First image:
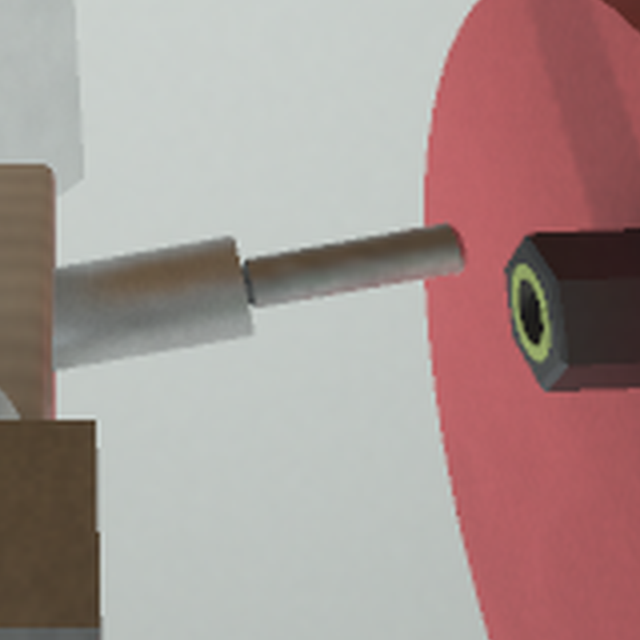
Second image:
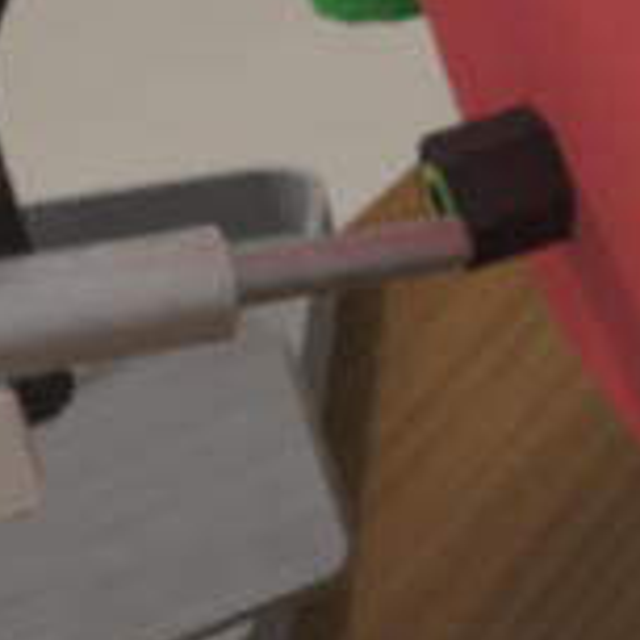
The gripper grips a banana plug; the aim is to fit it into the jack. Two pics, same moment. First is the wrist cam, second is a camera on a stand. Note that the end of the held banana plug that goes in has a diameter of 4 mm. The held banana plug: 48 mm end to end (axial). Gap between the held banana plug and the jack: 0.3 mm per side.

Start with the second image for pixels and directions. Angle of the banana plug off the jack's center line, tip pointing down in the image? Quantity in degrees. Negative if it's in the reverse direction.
8
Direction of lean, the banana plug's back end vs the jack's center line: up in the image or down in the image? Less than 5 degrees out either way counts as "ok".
Up
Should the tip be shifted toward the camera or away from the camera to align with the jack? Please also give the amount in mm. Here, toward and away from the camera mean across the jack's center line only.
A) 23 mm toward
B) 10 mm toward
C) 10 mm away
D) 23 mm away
C
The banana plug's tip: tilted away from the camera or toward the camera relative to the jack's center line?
Away
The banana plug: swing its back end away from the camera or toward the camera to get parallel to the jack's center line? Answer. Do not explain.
Away
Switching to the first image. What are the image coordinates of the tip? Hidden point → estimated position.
[460, 246]
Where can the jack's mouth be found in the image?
[530, 312]
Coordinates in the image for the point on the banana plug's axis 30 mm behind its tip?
[103, 309]
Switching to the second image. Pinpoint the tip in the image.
[466, 240]
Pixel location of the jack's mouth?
[440, 206]
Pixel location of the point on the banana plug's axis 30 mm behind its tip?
[49, 311]
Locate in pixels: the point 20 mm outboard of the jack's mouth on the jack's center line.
[183, 289]
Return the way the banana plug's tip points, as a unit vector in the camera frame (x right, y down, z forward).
[0.91, -0.13, 0.40]
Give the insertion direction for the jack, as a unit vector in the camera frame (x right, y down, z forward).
[0.90, -0.28, 0.34]
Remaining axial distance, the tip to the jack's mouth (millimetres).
1 mm
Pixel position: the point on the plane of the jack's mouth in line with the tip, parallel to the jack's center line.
[483, 234]
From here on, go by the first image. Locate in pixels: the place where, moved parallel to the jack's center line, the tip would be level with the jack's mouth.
[477, 245]
